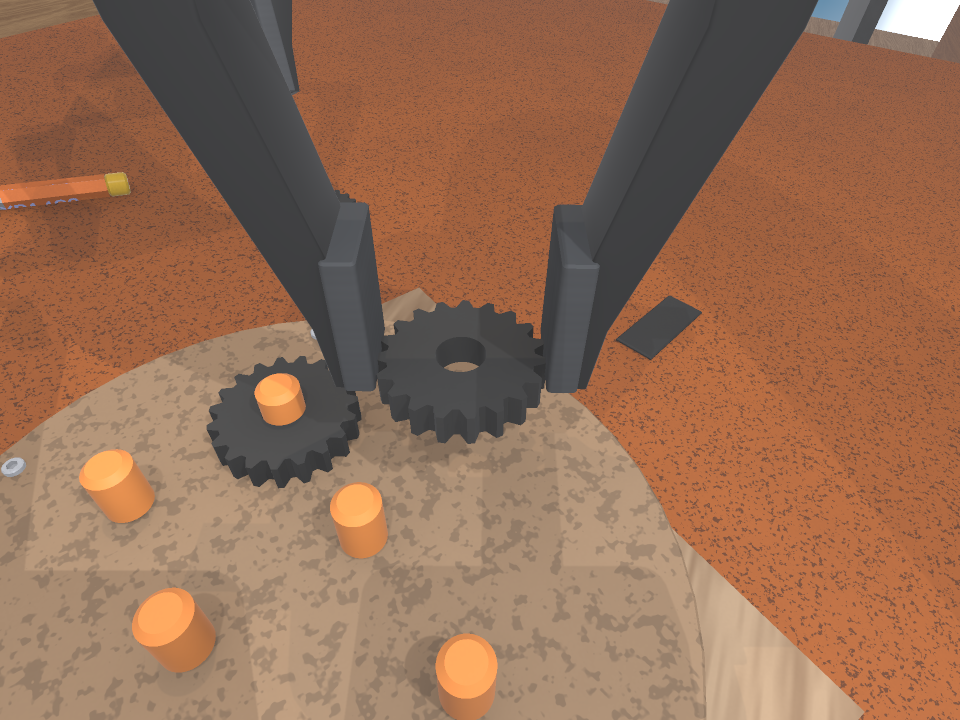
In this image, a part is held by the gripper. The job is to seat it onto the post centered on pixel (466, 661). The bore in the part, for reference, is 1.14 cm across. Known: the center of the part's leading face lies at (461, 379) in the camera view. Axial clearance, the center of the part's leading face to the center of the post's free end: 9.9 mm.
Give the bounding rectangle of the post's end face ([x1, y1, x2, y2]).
[444, 639, 488, 685]

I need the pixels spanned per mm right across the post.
5.7

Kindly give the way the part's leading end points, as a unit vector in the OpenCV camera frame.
[0.00, 0.72, 0.69]

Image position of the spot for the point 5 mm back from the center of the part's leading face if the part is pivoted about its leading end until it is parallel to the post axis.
(461, 364)

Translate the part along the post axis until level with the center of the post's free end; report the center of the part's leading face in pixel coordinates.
(462, 406)

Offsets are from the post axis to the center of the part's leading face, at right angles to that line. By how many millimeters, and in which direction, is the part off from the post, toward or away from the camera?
59 mm away from the camera

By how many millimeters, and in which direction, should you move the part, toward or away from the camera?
59 mm toward the camera

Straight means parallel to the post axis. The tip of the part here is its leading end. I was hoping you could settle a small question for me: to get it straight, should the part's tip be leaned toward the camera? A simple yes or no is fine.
No

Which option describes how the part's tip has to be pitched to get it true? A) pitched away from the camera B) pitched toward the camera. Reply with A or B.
A

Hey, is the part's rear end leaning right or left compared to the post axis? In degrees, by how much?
Left, 1 deg
